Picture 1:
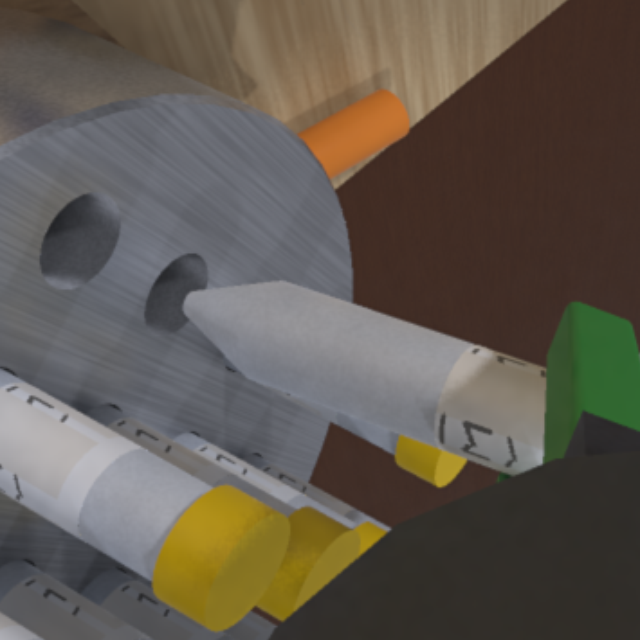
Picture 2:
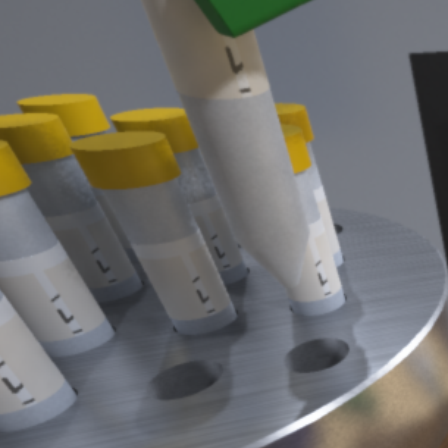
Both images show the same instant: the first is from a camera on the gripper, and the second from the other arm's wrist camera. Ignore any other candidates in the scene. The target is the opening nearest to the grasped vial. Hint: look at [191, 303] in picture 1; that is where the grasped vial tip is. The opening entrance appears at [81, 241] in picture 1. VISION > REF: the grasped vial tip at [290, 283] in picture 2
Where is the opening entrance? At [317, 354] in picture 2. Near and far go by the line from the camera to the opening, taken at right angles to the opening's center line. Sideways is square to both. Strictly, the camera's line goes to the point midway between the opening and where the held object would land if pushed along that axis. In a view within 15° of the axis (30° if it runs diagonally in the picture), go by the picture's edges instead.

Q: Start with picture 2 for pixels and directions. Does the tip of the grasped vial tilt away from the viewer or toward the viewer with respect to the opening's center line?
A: Away
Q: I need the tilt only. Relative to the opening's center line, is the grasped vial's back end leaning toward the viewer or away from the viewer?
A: Toward
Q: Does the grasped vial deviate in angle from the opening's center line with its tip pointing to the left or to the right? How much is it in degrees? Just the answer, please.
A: 0.9° left
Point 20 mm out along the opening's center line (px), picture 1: [174, 289]
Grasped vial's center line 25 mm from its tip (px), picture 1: [321, 349]
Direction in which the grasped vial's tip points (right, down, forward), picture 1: [-0.91, -0.30, 0.27]
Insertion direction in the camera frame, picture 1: [-0.87, -0.42, 0.25]
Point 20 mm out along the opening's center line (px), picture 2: [296, 296]
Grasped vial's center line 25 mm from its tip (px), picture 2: [261, 197]
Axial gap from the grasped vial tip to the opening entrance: 24 mm
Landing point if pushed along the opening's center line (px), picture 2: [315, 353]
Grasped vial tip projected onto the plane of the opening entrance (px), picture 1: [80, 246]
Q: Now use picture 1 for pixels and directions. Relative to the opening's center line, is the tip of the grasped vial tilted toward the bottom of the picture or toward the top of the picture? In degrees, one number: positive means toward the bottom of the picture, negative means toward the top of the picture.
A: 6.9
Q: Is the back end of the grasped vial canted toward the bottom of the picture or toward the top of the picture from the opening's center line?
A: Up
